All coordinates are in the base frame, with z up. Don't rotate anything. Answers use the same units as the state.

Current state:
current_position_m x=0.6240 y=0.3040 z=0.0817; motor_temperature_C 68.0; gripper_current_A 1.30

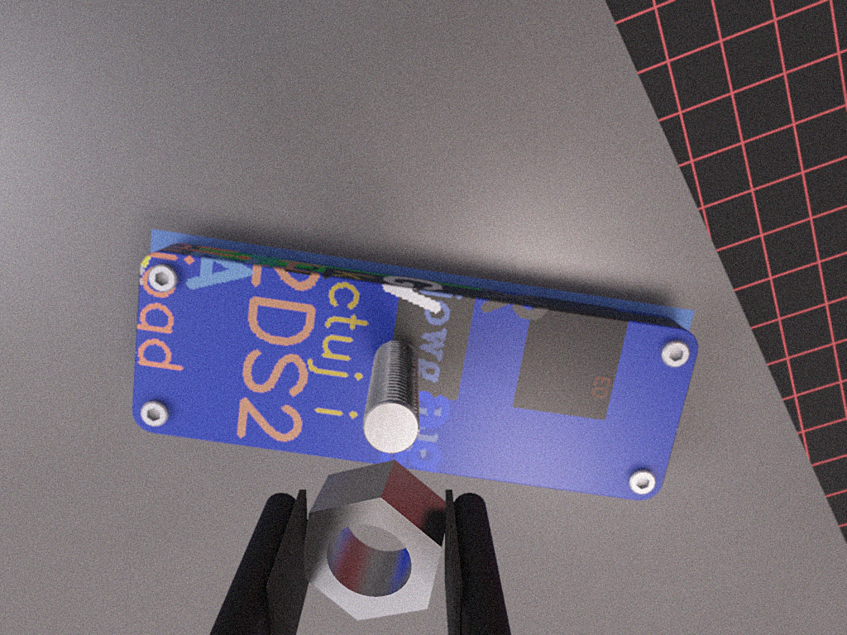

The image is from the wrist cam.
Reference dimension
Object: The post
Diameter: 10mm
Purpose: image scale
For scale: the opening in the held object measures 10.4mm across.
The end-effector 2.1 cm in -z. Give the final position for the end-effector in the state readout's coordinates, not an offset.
x=0.6240 y=0.3040 z=0.0607
